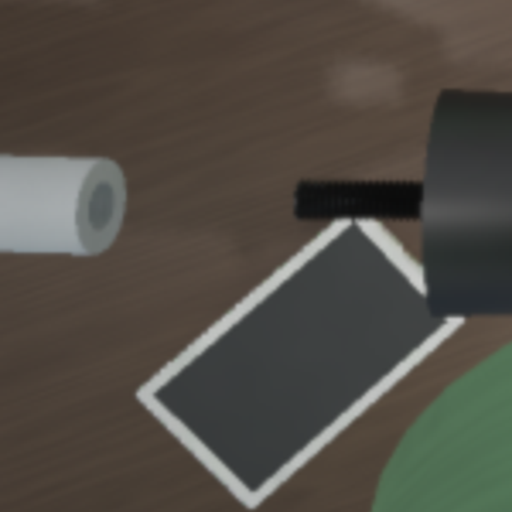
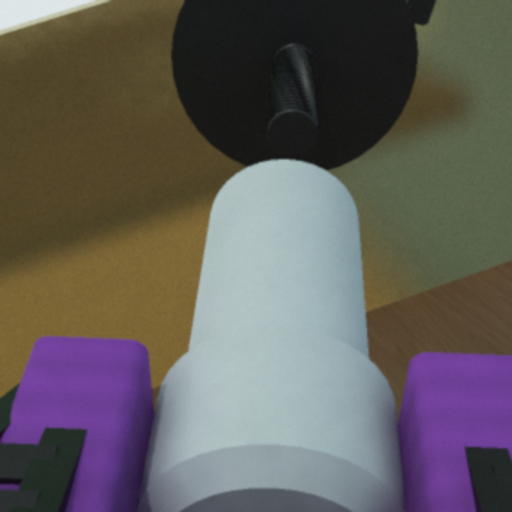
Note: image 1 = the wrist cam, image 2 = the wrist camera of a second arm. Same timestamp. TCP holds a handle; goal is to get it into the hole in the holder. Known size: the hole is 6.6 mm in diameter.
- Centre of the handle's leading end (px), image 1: (299,199)
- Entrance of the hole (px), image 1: (101,206)
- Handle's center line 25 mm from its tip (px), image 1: (476,201)
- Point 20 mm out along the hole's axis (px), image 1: (248,210)
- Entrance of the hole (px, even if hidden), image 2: (283,225)
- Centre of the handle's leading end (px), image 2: (292,134)
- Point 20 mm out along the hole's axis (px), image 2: (288,118)
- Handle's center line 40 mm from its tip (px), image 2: (294,13)
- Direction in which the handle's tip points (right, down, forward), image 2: [-0.04, 0.64, -0.76]
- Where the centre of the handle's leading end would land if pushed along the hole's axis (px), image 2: (287,268)
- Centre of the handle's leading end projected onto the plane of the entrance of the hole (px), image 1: (119,194)

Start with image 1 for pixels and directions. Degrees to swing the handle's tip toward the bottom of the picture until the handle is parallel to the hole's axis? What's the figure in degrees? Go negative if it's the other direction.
-1.2

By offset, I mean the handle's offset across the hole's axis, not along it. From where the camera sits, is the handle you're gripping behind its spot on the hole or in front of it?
Behind

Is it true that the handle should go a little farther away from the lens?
No

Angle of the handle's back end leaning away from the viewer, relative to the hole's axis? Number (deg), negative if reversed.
1.6

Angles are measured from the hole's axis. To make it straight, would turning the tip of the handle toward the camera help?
No

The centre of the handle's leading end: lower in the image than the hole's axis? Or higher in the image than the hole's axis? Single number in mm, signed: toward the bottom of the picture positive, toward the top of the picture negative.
-1.7

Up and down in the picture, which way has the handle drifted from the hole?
Up

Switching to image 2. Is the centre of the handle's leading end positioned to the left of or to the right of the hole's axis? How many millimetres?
Right, 0.5 mm
